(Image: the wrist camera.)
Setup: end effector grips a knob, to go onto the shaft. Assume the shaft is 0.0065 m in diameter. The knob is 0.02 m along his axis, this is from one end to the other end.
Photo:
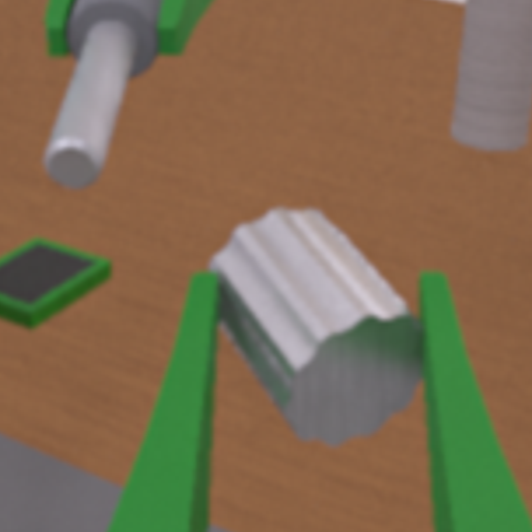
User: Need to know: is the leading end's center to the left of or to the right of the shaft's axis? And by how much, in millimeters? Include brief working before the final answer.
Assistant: Leading end at (274, 272), shaft at (72, 166)
Gap along the axis ≈ 4.0 mm
Pushed straight on, it lands at (275, 250)
Its miss has a component of 215.1 px to the right
Scale that way ≈ 8.95 px/mm
Offset = 215.1 / 8.95 = 24.0 mm
=> Right, 24.0 mm
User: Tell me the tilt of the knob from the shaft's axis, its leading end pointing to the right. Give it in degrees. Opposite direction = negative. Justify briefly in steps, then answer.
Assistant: Leading end at (274, 272)
10 mm back along its center line: (315, 324)
If it were straight, that would be at (271, 330)
The difference has a component of 42.9 px to the right
At about 9.48 px/mm, that's 42.9 / 9.48 = 4.5 mm
Its tail end leans asin(4.5 / 10) = 27° that way, so its leading end points to the left
=> -27
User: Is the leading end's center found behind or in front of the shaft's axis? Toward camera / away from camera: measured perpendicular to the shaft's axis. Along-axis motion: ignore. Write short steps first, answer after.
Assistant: Leading end at (274, 272), shaft at (72, 166)
Gap along the axis ≈ 4.0 mm
Pushed straight on, it lands at (275, 250)
Its miss has a component of 47.9 px away from the viewer
Scale that way ≈ 7.38 px/mm
Offset = 47.9 / 7.38 = 6.5 mm
=> Behind
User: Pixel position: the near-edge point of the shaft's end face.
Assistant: (74, 147)
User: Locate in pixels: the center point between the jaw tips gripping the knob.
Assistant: (318, 286)
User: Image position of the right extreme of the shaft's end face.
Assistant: (94, 171)
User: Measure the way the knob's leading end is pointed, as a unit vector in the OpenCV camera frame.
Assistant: [-0.52, -0.51, 0.69]
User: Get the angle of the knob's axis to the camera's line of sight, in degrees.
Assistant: 45 degrees
